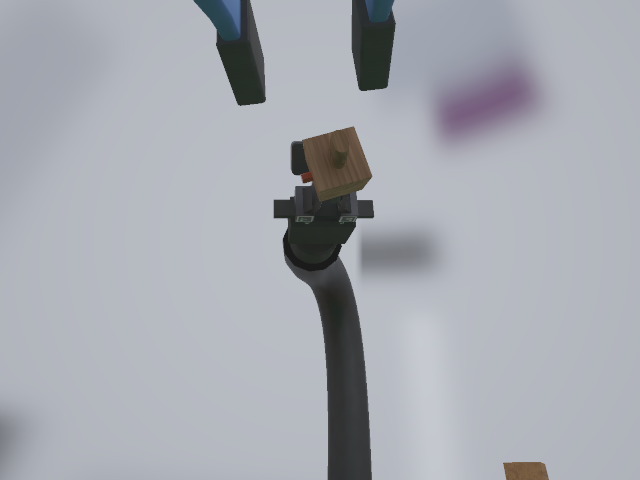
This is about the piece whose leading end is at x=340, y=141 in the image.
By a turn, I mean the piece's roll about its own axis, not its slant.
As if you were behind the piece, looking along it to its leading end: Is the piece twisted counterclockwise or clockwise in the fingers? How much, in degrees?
15.4° clockwise
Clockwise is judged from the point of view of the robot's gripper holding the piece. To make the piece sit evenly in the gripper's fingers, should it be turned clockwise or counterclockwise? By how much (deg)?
15.4° counterclockwise
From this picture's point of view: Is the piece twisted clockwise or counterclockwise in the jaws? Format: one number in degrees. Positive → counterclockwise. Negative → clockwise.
15.4
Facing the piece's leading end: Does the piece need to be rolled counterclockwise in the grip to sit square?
No
